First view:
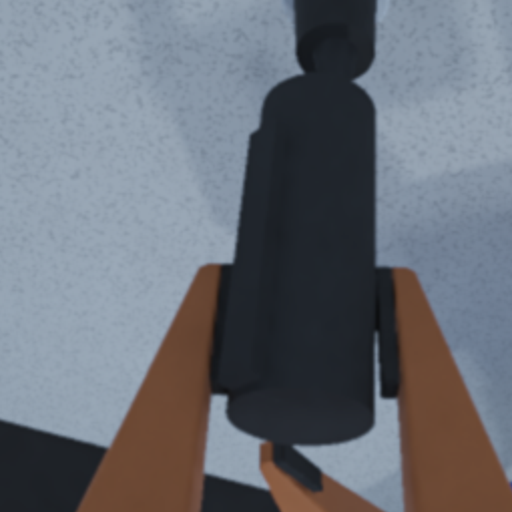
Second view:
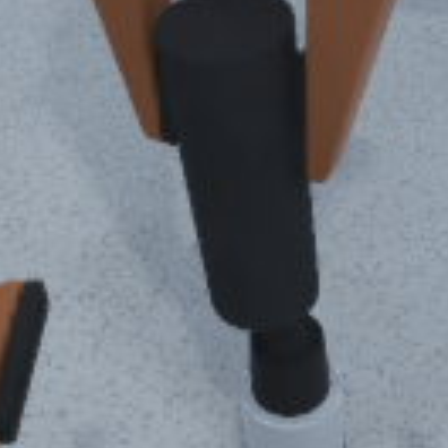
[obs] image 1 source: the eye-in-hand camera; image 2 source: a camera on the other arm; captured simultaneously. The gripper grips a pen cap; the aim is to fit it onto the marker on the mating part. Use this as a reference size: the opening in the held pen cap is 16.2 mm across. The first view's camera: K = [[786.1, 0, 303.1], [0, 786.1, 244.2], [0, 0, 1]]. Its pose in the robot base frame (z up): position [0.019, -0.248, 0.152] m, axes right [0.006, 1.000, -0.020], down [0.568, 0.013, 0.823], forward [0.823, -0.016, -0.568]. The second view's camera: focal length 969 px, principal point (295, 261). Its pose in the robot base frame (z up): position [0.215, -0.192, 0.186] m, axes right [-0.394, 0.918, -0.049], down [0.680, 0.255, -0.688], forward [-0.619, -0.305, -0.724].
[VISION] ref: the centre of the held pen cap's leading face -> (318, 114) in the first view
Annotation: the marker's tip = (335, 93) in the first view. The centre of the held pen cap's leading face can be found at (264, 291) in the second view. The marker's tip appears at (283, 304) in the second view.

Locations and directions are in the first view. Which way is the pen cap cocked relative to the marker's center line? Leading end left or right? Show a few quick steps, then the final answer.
Leading end at (318, 114)
50 mm back along its center line: (302, 389)
If it were straight, that would be at (315, 390)
The difference has a component of 13.5 px left
At about 7.57 px/mm, that's 13.5 / 7.57 = 1.8 mm
Its tail end leans asin(1.8 / 50) = 2° that way, so its leading end points right
=> right
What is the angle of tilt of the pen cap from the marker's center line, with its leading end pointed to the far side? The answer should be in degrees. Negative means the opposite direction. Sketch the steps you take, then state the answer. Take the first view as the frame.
Leading end at (318, 114)
50 mm back along its center line: (302, 389)
If it were straight, that would be at (315, 390)
The difference has a component of 0.6 px to the near side
At about 3.15 px/mm, that's 0.6 / 3.15 = 0.2 mm
Its tail end leans asin(0.2 / 50) = 0° that way
=> 0
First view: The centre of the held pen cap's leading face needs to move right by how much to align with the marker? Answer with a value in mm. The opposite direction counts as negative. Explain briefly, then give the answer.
Leading end at (318, 114), marker at (335, 93)
Gap along the axis ≈ 3.8 mm
Pushed straight on, it lands at (319, 98)
Its miss has a component of 16.5 px left
Scale that way ≈ 5.88 px/mm
Offset = 16.5 / 5.88 = 2.8 mm
=> 2.8
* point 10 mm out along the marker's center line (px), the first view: (335, 137)
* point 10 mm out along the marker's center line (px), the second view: (280, 266)
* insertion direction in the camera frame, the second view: [0.05, 0.69, 0.72]
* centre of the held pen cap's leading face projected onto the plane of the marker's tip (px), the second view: (266, 305)
